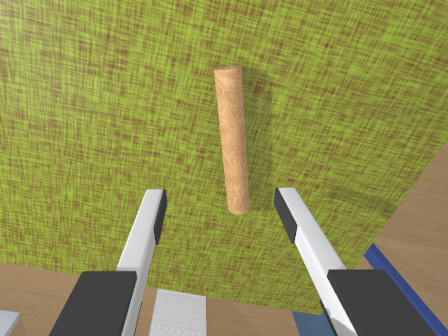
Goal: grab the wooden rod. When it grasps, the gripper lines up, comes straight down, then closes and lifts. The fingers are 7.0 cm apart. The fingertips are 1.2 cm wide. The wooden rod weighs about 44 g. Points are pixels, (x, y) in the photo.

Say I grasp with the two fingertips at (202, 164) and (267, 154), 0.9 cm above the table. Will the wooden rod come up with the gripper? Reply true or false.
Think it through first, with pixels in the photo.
Way in: clear.
The fingers overlap it by 1.6 cm from their tips.
Width at the pads: 2.4 cm
Once gripped, the pads press on it head-on.
Weight: about 44 g
Center of mass: (233, 146), 1.7 cm horizontally from the middle of where it's gripped
The pads can hold that.
Answer: true
